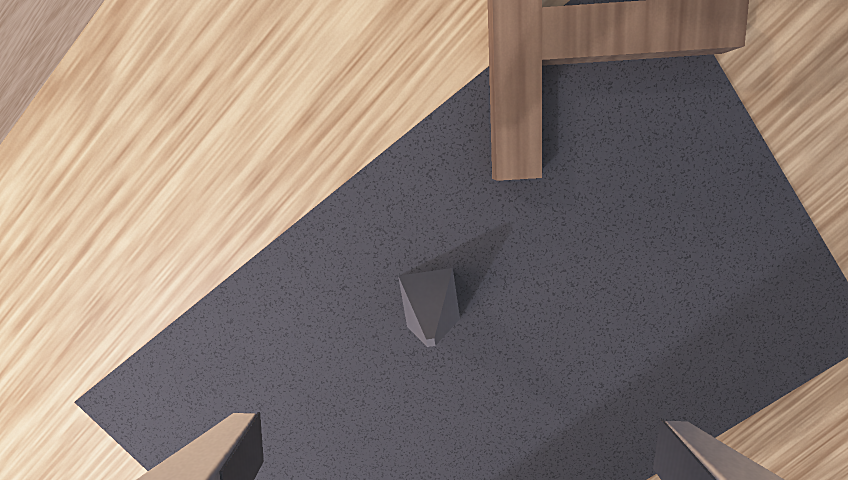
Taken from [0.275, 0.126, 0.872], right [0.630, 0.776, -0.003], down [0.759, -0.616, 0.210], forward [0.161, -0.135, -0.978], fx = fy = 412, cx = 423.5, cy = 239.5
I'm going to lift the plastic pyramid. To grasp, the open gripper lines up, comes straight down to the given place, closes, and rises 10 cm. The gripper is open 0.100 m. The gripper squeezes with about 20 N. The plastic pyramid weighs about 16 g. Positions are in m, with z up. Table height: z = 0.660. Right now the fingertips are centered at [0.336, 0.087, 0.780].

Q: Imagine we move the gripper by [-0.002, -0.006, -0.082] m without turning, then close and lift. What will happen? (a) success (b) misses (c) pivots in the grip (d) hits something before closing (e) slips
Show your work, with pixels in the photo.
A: Open fingertips: [320, 317] and [542, 321]
Their height above the table: 0.038 m
Way in: clear.
The fingers overlap it by 0.016 m from their tips.
Width at the pads: 0.012 m
Once gripped, the pads press on it about 15° from head-on.
Weight: about 16 g
Center of mass: [429, 308], 0.001 m horizontally from the middle of where it's gripped
The pads can hold that.
Answer: a
